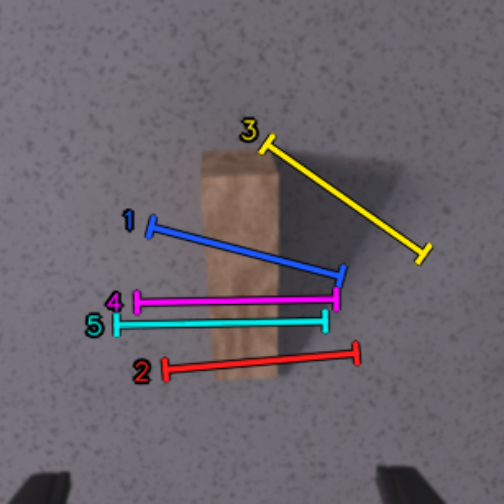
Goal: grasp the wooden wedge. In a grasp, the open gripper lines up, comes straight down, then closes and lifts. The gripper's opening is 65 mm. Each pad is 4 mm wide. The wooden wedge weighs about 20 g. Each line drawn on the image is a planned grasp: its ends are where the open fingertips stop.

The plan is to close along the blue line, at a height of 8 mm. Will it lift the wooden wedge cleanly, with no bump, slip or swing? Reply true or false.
true
